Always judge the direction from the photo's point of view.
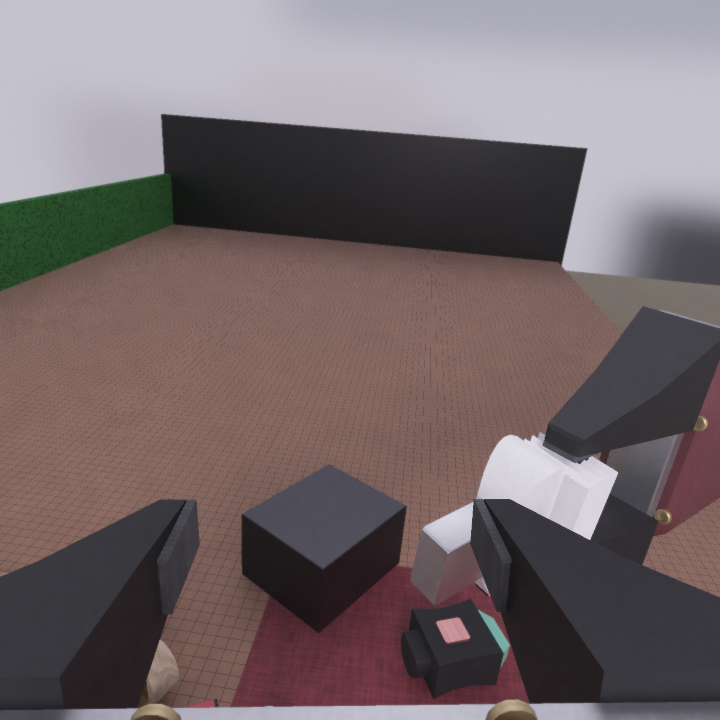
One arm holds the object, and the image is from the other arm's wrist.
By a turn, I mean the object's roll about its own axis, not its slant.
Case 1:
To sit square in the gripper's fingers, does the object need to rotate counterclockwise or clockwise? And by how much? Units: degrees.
counterclockwise, 5°
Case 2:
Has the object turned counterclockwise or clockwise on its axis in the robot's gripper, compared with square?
clockwise
